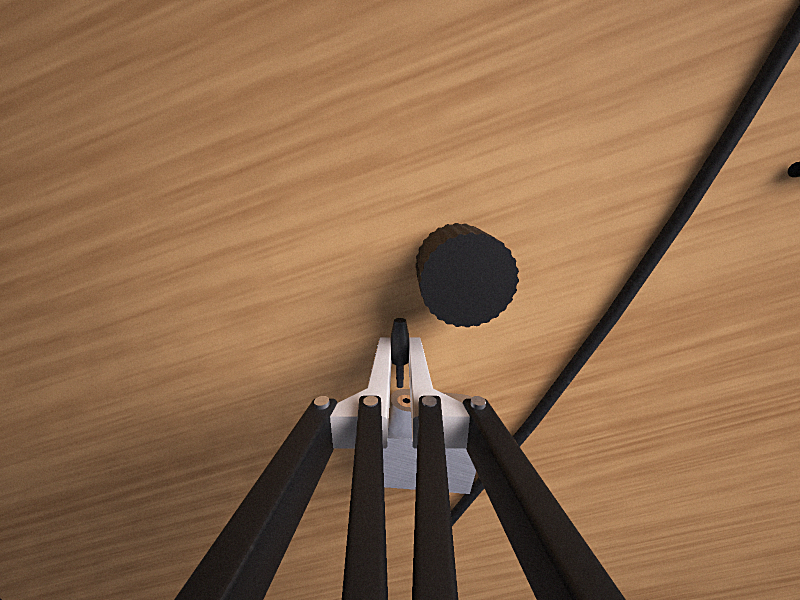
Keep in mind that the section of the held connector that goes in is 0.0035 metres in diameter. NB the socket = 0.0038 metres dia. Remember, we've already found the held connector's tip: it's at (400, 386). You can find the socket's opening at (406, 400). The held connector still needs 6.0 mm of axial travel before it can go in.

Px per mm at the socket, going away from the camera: 1.4
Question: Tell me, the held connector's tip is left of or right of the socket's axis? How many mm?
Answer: 4.0 mm left
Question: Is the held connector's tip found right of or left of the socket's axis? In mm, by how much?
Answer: 4.0 mm left
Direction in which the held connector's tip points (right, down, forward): [0.00, 0.94, 0.35]
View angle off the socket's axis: 52 degrees
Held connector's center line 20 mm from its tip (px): (400, 349)
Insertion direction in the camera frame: [-0.12, 0.93, 0.35]
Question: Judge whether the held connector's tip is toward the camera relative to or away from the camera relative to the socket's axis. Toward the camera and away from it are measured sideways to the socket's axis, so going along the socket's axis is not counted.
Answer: Away
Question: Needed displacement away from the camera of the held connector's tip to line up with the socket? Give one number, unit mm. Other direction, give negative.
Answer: -1.7
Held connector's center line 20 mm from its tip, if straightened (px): (405, 349)
